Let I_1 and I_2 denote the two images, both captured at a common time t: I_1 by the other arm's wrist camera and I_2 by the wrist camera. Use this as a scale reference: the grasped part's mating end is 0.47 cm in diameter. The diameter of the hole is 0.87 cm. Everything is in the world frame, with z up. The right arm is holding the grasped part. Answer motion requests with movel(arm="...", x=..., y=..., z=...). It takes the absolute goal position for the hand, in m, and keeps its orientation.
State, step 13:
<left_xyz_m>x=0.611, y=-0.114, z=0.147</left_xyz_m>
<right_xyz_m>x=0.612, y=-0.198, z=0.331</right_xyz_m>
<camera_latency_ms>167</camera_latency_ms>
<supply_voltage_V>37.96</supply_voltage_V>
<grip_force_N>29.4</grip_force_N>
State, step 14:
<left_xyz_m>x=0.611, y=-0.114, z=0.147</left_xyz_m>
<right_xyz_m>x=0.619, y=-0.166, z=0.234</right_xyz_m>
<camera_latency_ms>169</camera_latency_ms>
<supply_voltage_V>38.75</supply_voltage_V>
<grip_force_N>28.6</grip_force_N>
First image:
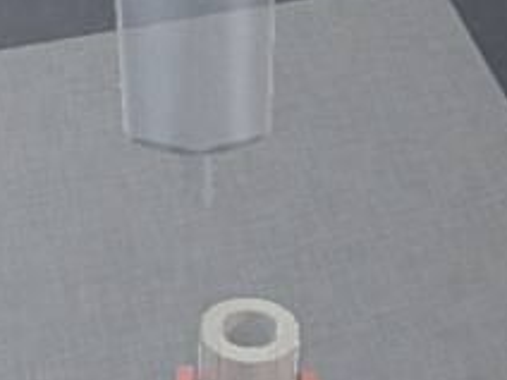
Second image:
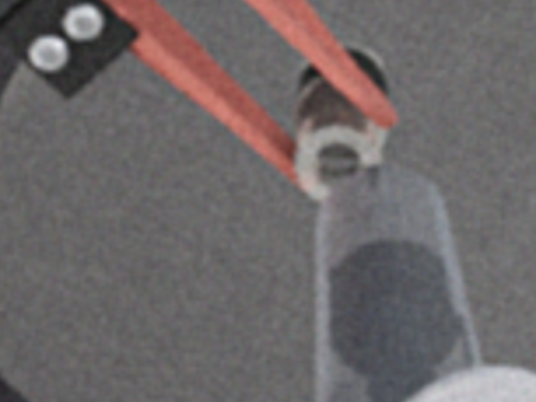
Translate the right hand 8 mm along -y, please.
movel(arm="right", x=0.619, y=-0.174, z=0.234)
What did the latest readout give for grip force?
28.6 N
